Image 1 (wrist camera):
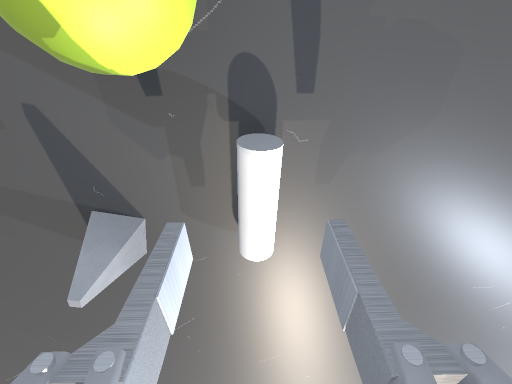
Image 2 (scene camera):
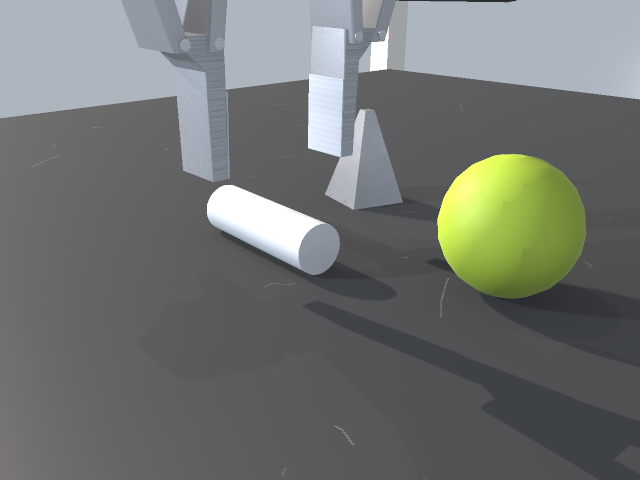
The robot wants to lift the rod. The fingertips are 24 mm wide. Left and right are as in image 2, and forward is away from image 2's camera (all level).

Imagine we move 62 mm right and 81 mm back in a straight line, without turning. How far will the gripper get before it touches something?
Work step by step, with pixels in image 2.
Path of the gripper's tip: (272, 162) to (436, 222)
Height above the table: 42 mm to 42 mm
After 64 mm, a finger hits the ball at (451, 185).
Answer: About 64 mm
